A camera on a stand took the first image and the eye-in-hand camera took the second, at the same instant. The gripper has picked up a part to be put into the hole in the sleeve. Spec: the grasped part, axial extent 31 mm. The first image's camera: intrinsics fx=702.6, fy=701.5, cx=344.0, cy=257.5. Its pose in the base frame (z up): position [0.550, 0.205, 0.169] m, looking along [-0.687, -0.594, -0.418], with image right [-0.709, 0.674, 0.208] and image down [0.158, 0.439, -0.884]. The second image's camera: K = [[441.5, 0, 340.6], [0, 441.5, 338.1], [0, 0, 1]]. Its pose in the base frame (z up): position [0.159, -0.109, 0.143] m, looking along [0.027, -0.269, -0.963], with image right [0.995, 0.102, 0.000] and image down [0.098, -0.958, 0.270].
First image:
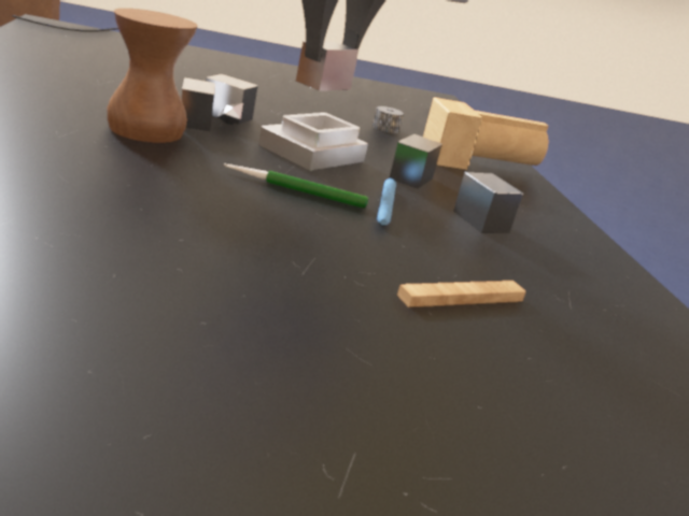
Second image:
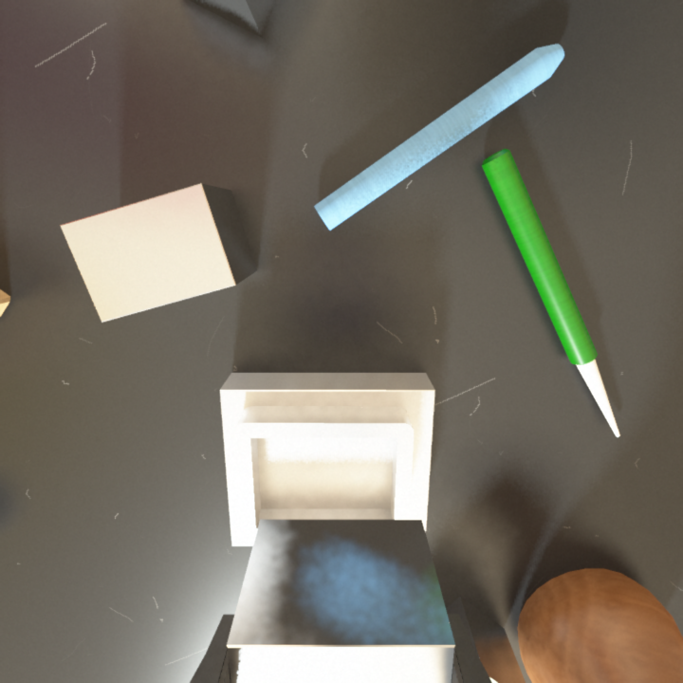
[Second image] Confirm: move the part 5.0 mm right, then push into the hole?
Not yet. That move goes the wrong way. Move the part 5.0 mm left. Then guide it straight in.
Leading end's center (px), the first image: [323, 85]
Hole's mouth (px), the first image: [322, 122]
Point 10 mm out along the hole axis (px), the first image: [324, 110]
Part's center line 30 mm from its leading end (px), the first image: [330, 46]
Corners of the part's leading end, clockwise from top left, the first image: [295, 81], [326, 80], [350, 90], [319, 91]
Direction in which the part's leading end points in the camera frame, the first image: [-0.21, 0.88, 0.42]
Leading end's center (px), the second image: [341, 564]
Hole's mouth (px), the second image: [324, 484]
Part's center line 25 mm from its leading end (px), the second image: [341, 669]
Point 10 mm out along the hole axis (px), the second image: [323, 506]
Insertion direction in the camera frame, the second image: [0.00, -0.27, 0.96]
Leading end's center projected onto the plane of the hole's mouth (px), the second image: [341, 490]
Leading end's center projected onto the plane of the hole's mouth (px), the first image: [316, 121]

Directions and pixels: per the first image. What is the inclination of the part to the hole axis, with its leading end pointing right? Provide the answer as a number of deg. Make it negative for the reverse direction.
0
